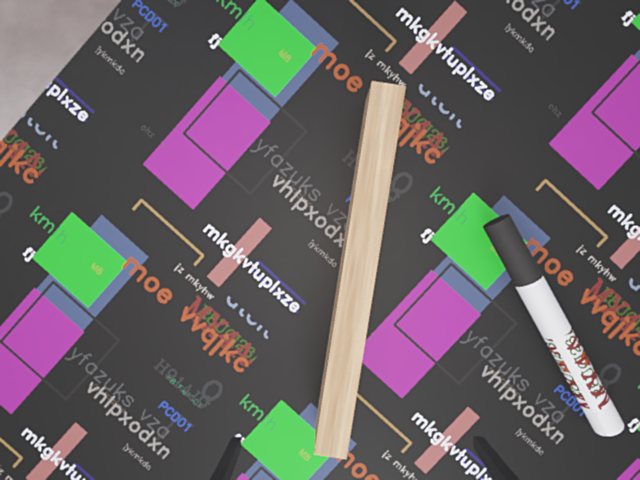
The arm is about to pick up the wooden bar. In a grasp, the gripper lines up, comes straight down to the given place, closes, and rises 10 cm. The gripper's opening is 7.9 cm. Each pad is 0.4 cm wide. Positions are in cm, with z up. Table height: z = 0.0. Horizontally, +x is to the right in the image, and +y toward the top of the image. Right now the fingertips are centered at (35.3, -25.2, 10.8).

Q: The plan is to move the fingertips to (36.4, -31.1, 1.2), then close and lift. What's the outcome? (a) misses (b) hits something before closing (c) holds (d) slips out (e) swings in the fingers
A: a

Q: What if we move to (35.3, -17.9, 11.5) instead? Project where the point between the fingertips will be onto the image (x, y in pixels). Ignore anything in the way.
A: (359, 228)

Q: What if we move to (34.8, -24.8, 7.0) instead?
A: (339, 385)

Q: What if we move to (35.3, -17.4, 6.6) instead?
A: (350, 216)
